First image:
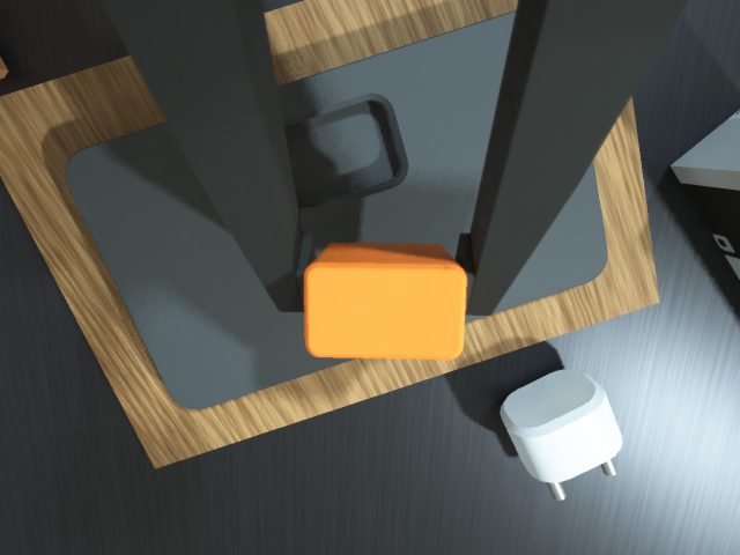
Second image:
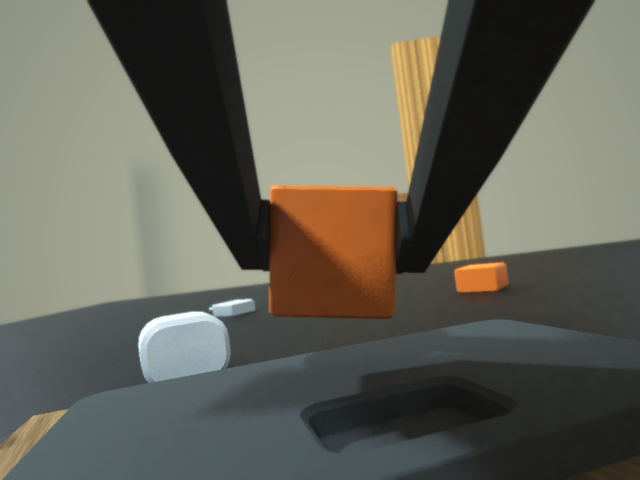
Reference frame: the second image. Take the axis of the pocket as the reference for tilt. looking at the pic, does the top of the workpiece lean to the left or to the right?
right
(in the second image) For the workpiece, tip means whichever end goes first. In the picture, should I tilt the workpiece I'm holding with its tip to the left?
No
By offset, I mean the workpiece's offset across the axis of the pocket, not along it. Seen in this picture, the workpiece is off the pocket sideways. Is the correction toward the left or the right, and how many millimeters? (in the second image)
Toward the right, 13 mm
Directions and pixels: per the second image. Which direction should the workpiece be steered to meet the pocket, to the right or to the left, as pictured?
It should be steered to the right.
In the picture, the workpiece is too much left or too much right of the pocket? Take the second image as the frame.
Too much left
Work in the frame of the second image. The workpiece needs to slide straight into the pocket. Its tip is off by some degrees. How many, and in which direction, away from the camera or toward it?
4.3 degrees, away from the camera.
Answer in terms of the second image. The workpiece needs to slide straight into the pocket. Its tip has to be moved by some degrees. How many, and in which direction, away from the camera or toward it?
4.3 degrees, toward the camera.
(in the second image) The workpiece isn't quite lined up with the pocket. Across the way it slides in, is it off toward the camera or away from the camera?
away
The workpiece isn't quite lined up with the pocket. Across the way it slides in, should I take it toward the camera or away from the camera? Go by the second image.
toward
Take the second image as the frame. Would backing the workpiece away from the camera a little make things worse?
Yes
